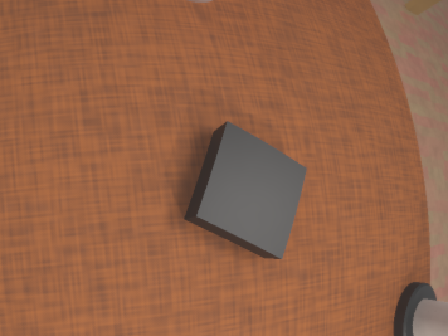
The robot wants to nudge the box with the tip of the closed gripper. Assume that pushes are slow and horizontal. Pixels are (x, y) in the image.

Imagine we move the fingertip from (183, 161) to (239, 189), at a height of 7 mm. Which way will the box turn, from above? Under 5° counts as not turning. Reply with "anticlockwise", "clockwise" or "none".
none
